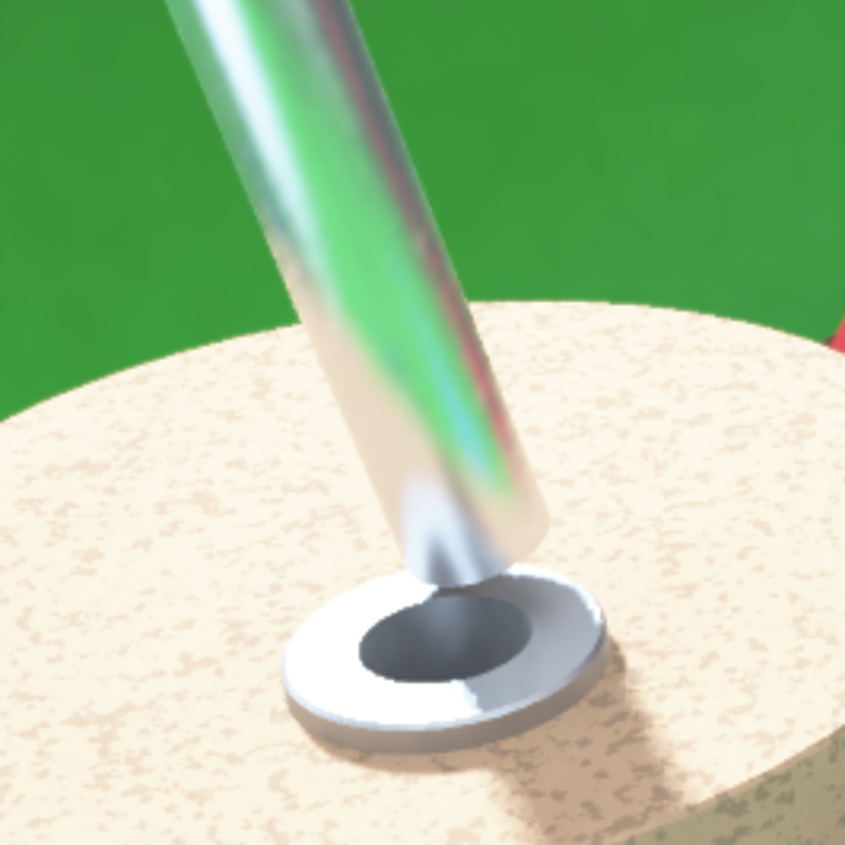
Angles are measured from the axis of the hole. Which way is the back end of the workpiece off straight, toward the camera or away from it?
Toward the camera, by 4°.
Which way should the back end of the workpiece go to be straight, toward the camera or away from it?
Away from the camera, by 4°.
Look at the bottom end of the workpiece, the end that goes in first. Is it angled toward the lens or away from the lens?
away
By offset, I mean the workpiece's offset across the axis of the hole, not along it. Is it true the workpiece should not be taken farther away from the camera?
Yes
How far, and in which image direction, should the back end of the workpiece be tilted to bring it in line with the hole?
12° to the right
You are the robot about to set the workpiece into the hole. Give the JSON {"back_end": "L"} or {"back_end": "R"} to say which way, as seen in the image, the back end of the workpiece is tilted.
{"back_end": "L"}
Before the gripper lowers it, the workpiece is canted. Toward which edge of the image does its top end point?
Left
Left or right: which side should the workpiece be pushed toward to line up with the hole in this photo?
left
